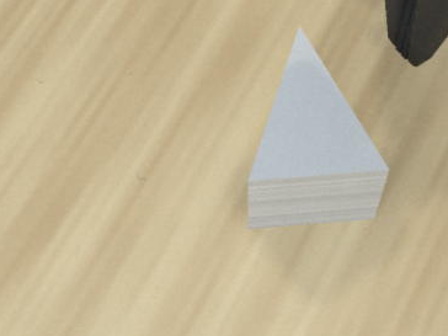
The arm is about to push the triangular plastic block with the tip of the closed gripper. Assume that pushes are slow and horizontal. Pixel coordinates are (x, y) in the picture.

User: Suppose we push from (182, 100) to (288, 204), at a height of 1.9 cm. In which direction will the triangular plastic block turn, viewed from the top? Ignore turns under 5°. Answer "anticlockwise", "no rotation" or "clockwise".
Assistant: anticlockwise
